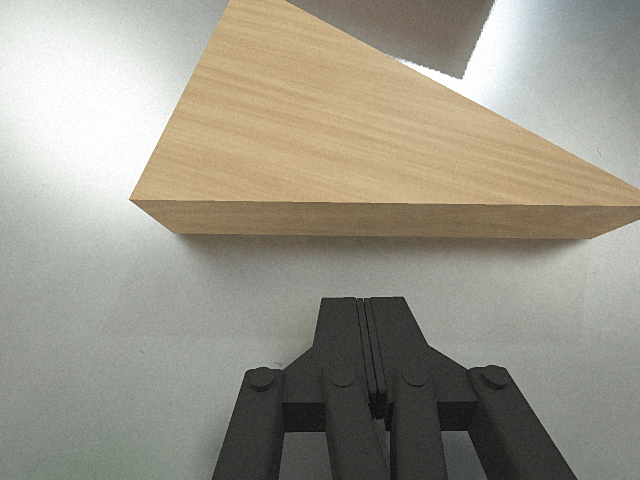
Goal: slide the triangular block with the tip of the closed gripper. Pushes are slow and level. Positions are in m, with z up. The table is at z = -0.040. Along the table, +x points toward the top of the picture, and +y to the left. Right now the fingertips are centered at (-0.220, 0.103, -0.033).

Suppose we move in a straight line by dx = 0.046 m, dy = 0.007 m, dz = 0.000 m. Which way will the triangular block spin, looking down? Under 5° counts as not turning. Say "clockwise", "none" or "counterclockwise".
none
